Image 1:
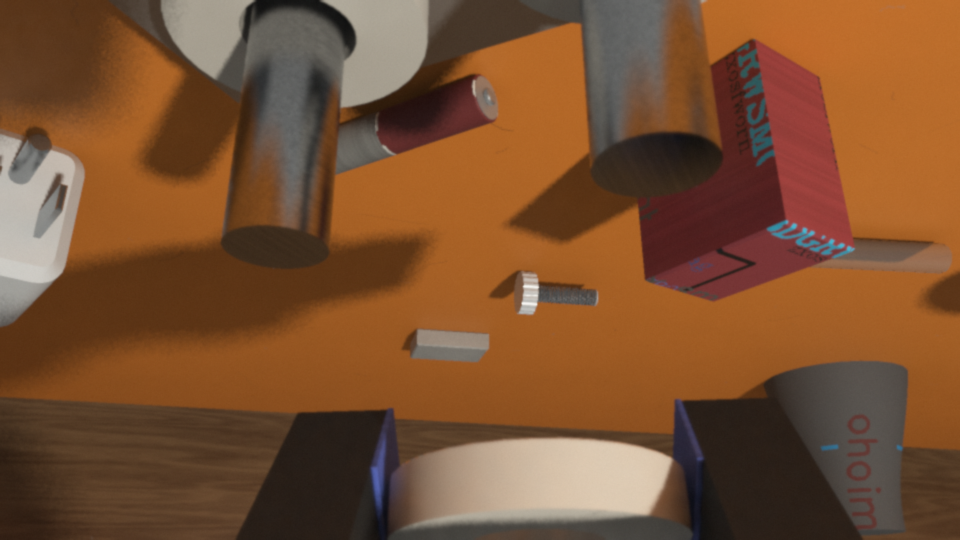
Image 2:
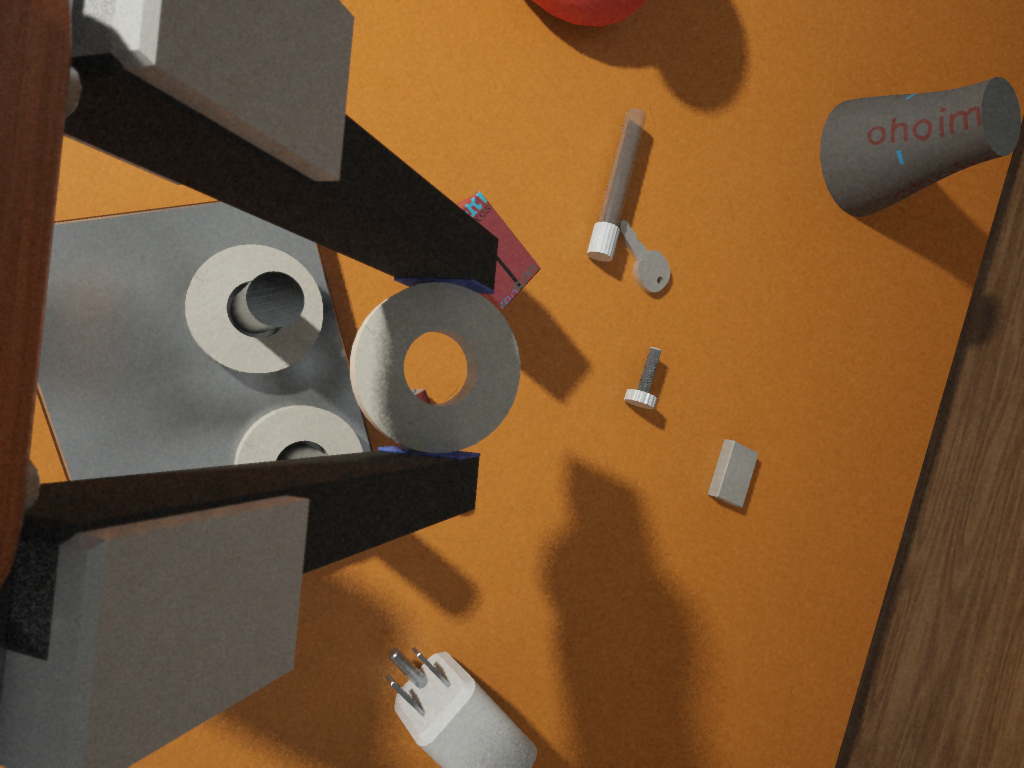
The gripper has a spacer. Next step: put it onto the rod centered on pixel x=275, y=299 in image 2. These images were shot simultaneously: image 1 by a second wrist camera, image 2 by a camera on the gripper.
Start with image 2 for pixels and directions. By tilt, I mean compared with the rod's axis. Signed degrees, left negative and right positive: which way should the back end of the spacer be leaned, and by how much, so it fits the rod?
+7°
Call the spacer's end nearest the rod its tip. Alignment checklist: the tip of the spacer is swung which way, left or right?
right
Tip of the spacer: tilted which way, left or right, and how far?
7° to the right
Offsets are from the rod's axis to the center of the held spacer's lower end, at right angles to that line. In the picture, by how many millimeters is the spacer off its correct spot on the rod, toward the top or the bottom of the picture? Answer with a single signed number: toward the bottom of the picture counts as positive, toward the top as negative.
+18 mm
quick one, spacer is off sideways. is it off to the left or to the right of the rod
to the right
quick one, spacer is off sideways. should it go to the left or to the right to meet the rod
to the left
